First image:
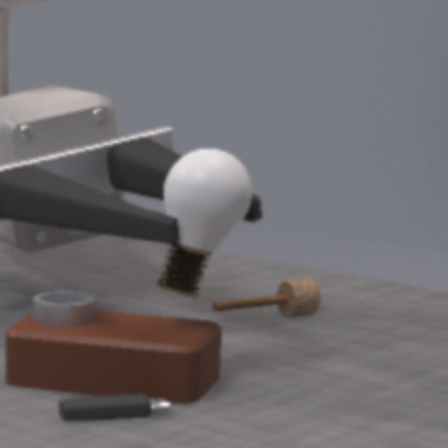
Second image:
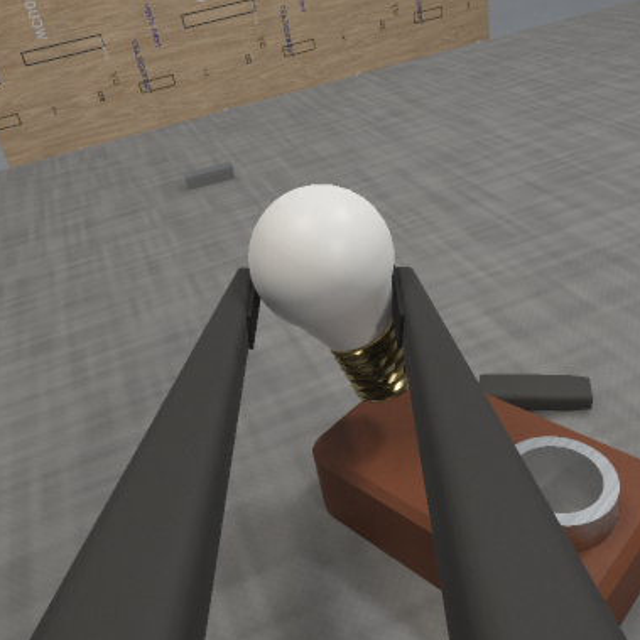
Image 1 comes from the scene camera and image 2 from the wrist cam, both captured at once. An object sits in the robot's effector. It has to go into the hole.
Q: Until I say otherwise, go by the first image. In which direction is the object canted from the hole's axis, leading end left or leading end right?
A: left
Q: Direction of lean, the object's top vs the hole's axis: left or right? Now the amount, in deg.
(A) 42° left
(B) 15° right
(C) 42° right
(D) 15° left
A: B
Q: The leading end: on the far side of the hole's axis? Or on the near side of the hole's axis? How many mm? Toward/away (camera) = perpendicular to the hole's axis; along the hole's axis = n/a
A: near side, 12.7 mm
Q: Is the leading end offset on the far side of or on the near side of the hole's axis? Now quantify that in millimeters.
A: near side, 12.7 mm
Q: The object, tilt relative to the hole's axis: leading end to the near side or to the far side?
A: near side
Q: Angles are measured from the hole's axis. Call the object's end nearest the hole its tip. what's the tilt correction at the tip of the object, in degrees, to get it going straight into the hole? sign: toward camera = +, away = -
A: -7°
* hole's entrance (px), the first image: [64, 298]
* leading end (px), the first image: [177, 291]
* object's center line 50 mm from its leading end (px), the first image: [219, 155]
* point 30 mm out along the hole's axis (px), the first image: [65, 218]
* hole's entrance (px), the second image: [556, 477]
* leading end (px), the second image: [388, 379]
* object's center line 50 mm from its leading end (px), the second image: [291, 204]
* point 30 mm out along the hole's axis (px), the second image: [559, 360]
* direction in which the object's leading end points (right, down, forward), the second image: [0.44, 0.77, 0.47]
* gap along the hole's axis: 6.0 mm
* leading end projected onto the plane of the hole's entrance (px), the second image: [390, 398]
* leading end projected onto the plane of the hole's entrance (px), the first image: [176, 307]
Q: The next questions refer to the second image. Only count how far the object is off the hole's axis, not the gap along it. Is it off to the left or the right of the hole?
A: left
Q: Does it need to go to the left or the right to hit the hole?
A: right
